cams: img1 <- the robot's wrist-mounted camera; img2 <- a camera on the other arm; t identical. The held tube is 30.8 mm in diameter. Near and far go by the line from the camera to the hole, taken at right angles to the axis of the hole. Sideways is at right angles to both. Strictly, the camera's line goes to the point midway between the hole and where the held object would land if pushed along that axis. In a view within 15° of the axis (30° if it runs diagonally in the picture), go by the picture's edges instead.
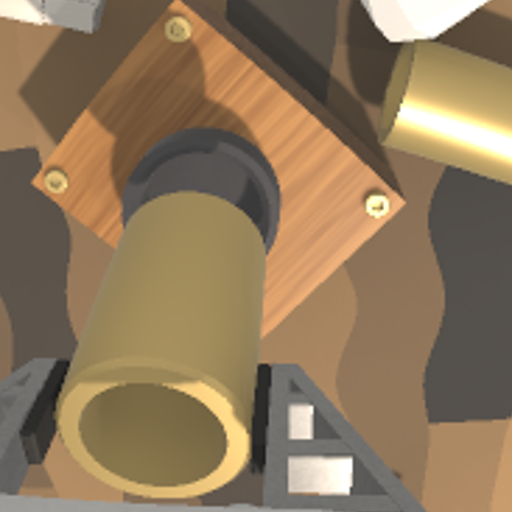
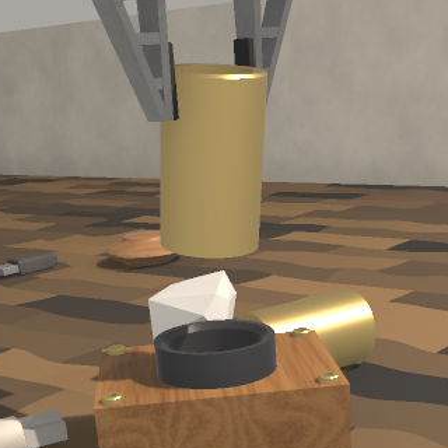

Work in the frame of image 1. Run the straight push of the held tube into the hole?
No. Tilt the held tube's rear end 3 deg left and 7 deg to the near side, pivoting on its leading end. Shift the held tube 1.8 mm left and 2.3 mm to the far side. Then push it straight in.
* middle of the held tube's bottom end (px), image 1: (191, 258)
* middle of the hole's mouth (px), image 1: (199, 215)
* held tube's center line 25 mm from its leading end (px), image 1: (174, 333)
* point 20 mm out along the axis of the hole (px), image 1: (186, 247)
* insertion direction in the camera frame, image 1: [0.00, -0.53, 0.85]
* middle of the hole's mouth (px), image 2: (214, 336)
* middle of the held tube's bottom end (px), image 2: (209, 244)
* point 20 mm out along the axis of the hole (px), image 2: (209, 274)
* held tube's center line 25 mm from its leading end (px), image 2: (211, 161)
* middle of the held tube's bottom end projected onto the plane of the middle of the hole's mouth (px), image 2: (216, 333)
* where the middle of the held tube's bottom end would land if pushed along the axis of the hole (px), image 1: (209, 210)
